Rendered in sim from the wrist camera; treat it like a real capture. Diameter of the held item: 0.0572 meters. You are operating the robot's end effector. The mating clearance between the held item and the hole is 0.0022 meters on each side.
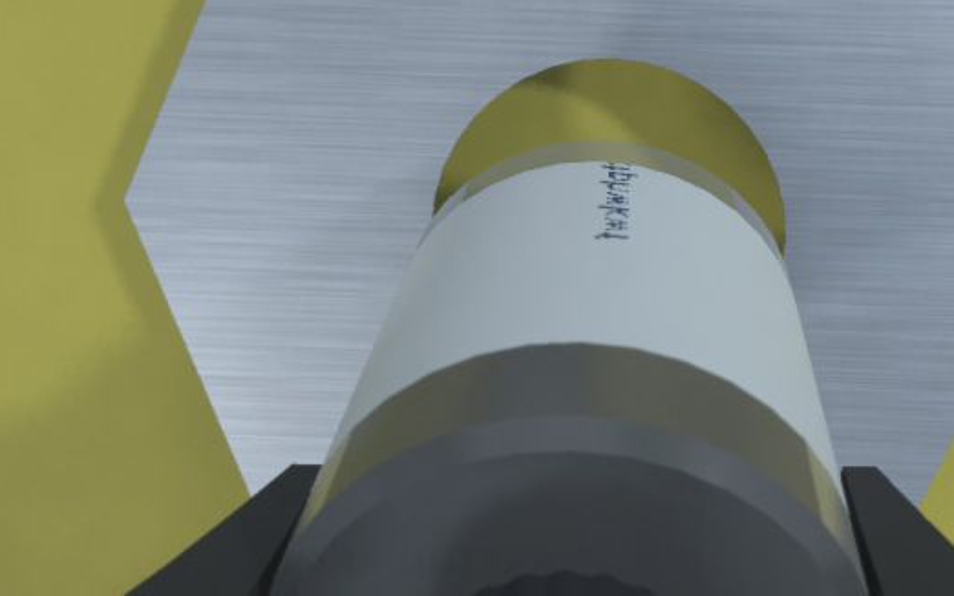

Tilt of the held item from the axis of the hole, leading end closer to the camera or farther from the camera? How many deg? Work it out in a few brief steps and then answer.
Leading end at (598, 313)
50 mm back along its center line: (578, 572)
If it were straight, that would be at (571, 484)
The difference has a component of 90.7 px farther from the camera
At about 9.23 px/mm, that's 90.7 / 9.23 = 9.8 mm
Its back end leans asin(9.8 / 50) = 11° that way, so its leading end points closer to the camera
Final answer: Closer, 11 degrees
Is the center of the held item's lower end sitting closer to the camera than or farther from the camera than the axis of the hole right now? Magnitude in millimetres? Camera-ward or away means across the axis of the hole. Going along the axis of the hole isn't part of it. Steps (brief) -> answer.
Leading end at (598, 313), hole at (607, 234)
Gap along the axis ≈ 27.7 mm
Pushed straight in, it lands at (607, 257)
Its miss has a component of 23.0 px farther from the camera
Scale that way ≈ 5.62 px/mm
Offset = 23.0 / 5.62 = 4.1 mm
Final answer: Farther, 4.1 mm
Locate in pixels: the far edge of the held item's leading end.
(572, 461)
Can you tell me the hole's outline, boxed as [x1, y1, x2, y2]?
[432, 59, 784, 404]
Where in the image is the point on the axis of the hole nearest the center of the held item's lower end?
(599, 286)
